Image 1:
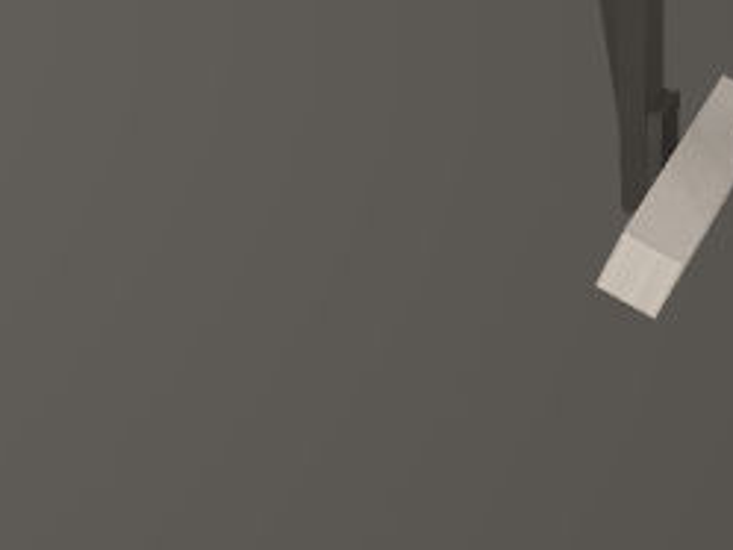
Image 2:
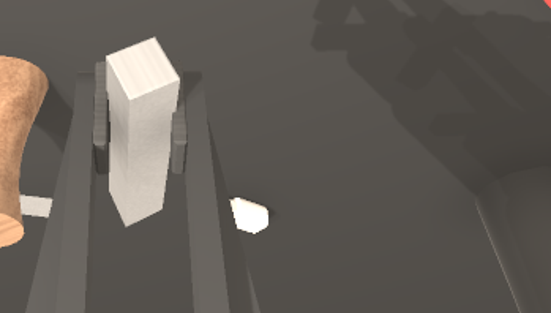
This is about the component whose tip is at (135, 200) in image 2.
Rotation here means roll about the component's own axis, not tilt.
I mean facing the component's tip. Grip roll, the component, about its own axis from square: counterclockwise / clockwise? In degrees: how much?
clockwise, 25 degrees
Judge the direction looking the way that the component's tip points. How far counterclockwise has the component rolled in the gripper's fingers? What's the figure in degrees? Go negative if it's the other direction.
+25
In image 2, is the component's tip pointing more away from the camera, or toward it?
away
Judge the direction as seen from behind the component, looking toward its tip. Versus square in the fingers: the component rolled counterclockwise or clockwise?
counterclockwise
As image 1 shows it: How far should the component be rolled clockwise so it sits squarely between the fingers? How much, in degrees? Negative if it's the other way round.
-25
